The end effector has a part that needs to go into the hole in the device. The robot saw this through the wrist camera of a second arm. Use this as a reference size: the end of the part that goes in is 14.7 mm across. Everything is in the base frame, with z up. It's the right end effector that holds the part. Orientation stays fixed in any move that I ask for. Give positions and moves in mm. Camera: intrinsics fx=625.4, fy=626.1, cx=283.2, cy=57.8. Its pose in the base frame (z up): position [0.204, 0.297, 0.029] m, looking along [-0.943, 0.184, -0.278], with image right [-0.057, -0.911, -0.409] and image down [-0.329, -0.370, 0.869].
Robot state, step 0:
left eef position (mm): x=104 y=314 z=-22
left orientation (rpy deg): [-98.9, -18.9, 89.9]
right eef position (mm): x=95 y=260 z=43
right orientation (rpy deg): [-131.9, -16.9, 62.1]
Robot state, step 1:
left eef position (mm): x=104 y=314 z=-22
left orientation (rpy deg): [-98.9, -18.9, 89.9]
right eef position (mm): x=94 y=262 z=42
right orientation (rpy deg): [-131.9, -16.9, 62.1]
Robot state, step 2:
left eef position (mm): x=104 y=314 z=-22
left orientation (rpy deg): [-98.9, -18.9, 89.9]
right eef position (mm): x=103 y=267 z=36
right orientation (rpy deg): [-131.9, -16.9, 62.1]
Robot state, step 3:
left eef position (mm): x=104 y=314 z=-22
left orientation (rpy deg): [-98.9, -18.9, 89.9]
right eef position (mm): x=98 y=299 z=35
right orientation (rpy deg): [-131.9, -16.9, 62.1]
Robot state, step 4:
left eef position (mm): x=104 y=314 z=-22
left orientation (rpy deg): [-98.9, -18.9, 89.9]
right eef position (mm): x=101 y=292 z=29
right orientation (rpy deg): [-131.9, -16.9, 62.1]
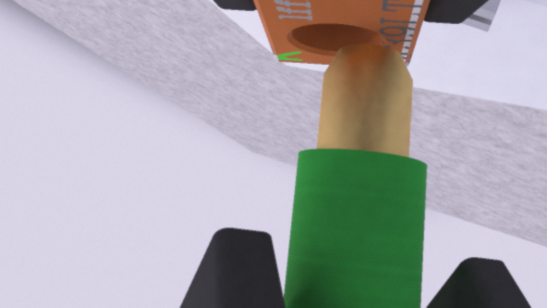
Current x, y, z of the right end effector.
x=101 y=292 z=29

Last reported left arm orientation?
[-98.9, -18.9, 89.9]

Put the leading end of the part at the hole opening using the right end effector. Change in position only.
x=-3 y=6 z=-1
